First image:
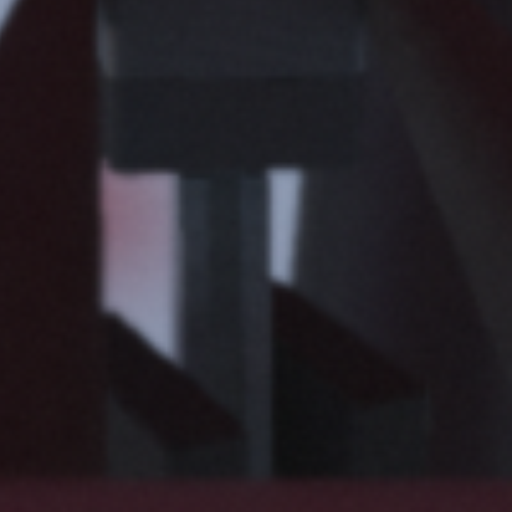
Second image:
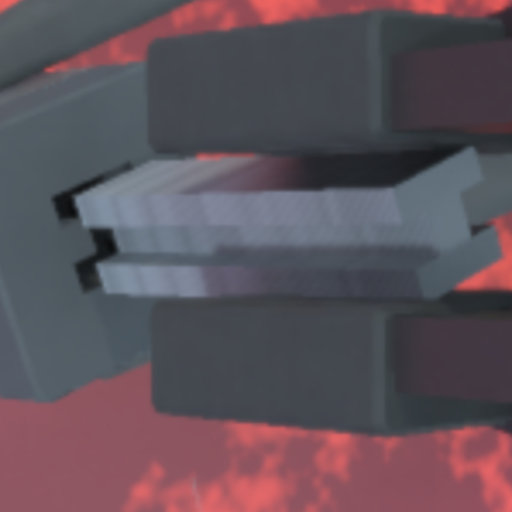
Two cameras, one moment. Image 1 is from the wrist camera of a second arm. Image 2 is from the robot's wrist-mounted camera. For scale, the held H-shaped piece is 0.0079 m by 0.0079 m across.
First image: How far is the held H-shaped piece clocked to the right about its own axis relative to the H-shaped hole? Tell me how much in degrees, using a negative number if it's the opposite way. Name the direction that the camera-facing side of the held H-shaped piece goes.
0.0
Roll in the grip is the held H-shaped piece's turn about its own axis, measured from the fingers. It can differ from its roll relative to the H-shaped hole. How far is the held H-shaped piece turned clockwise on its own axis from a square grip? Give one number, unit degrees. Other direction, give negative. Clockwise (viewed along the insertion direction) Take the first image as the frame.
-20.8
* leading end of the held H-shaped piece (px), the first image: (219, 162)
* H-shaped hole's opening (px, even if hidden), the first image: (219, 131)
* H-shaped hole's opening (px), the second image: (107, 227)
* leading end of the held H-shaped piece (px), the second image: (129, 226)
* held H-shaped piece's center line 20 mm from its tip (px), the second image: (302, 225)
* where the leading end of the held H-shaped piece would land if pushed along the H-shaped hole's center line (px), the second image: (107, 227)
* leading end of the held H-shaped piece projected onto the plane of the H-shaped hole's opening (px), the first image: (219, 131)
